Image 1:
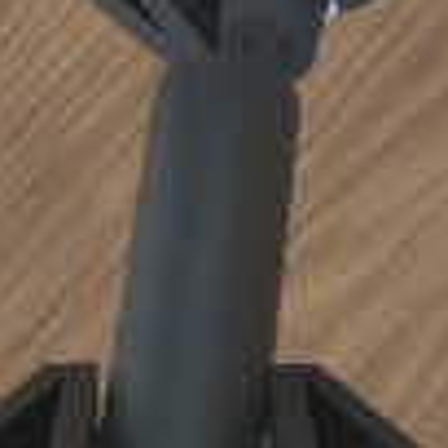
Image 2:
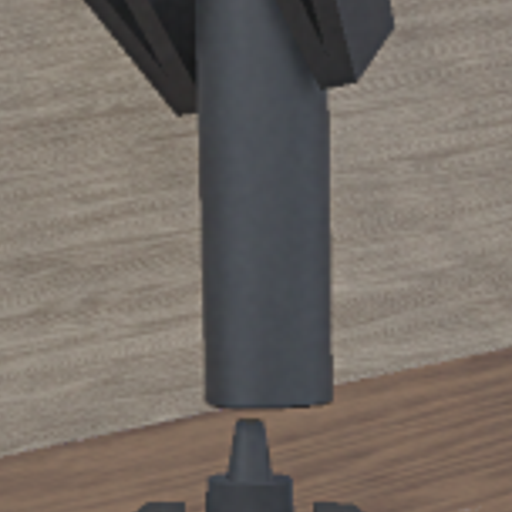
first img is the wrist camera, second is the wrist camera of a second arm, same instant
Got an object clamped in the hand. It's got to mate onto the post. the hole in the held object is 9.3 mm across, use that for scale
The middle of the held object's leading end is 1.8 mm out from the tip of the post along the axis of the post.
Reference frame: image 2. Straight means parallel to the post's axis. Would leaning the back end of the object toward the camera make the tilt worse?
No

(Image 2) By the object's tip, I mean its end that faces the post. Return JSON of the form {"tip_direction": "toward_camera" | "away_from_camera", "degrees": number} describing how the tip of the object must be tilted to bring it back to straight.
{"tip_direction": "away_from_camera", "degrees": 3}

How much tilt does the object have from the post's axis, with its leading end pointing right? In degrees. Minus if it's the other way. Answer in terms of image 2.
1

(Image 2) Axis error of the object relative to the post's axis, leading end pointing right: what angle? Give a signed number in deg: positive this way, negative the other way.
1

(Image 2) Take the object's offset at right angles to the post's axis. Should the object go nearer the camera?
No

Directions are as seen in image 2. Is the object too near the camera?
Yes
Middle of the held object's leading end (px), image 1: (226, 104)
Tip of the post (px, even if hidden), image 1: (258, 94)
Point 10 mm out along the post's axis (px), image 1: (242, 182)
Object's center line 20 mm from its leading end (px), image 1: (201, 294)
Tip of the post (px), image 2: (249, 420)
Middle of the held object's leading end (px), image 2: (269, 404)
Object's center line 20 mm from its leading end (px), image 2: (264, 184)
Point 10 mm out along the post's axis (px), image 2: (250, 313)
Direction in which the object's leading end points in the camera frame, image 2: [0.02, 0.99, 0.16]
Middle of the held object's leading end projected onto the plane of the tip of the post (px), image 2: (268, 423)
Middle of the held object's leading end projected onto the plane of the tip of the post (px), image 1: (229, 89)
